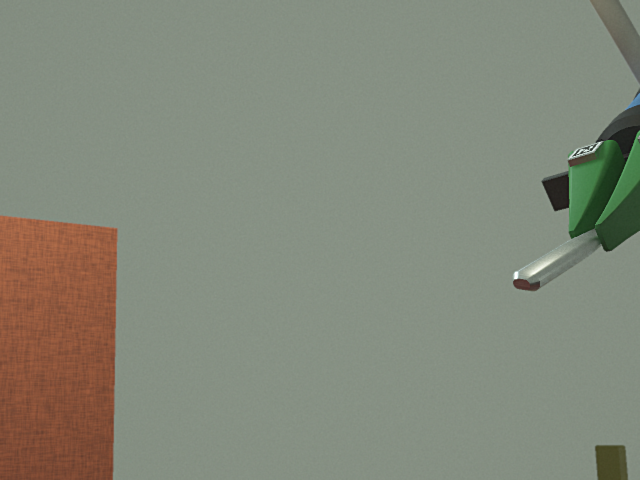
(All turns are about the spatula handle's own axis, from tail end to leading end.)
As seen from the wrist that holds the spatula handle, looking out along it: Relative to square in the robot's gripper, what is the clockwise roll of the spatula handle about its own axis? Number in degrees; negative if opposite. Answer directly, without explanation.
-19.9
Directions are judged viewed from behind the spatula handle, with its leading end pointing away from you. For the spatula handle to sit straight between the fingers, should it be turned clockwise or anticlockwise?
Clockwise
